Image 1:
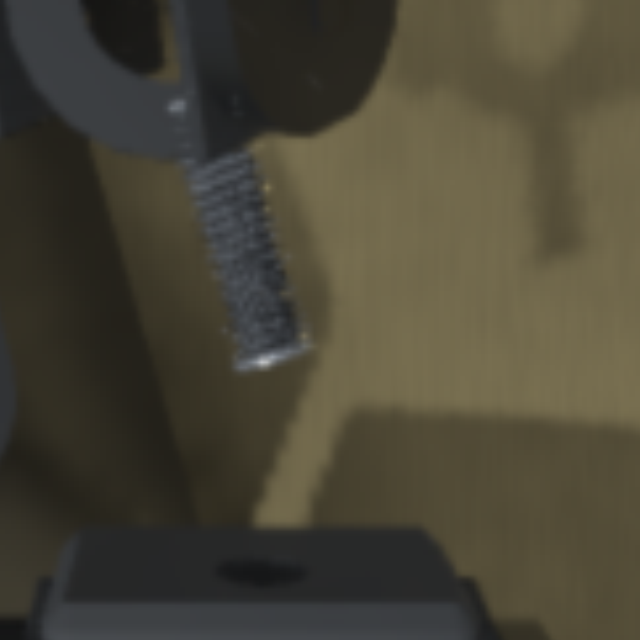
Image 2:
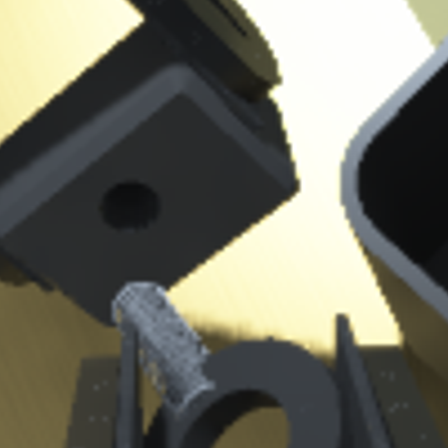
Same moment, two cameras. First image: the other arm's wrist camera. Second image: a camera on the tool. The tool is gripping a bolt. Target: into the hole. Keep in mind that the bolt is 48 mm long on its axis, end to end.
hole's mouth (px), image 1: (262, 570)
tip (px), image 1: (276, 358)
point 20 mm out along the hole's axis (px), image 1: (264, 361)
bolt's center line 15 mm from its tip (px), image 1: (229, 198)
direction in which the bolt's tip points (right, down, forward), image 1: [0.28, 0.95, 0.14]
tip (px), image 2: (138, 305)
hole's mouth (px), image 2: (130, 207)
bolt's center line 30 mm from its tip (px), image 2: (229, 442)
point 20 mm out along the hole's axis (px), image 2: (137, 295)
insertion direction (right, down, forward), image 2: [-0.08, -0.61, 0.78]
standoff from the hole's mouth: 20 mm
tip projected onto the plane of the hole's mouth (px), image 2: (131, 217)
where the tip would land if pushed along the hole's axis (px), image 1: (273, 566)
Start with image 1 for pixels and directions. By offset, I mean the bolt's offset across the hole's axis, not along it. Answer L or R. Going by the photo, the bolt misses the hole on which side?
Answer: R
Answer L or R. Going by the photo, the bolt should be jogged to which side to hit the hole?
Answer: L
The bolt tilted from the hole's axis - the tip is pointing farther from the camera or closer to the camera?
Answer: closer
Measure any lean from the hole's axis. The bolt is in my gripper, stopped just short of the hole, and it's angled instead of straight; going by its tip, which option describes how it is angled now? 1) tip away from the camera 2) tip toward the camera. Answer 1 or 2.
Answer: 2
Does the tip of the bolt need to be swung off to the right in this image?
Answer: No.
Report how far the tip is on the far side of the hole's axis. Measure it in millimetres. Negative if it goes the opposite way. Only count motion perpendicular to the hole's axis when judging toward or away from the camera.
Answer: 1
